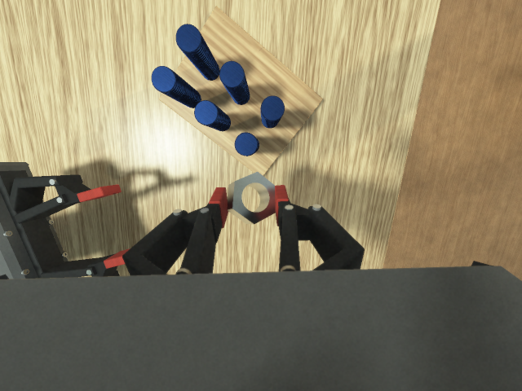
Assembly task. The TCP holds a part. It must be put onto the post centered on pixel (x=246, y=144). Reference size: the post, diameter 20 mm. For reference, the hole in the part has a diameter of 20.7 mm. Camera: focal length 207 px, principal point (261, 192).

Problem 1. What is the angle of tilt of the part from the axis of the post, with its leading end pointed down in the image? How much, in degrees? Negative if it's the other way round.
18.4
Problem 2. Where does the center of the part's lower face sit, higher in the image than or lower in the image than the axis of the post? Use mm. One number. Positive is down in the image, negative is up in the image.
41.5
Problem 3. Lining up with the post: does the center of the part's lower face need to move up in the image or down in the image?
Up
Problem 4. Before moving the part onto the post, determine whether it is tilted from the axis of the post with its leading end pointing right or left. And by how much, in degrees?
Left, 24.1°
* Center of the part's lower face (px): (247, 199)
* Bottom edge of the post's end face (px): (246, 155)
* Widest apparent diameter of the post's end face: 22 px
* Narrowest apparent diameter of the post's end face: 22 px
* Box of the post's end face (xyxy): [235, 133, 256, 155]
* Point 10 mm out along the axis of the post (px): (245, 144)
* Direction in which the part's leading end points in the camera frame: [-0.40, 0.12, 0.91]
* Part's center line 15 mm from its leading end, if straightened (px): (246, 205)
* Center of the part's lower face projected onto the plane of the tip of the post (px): (249, 193)
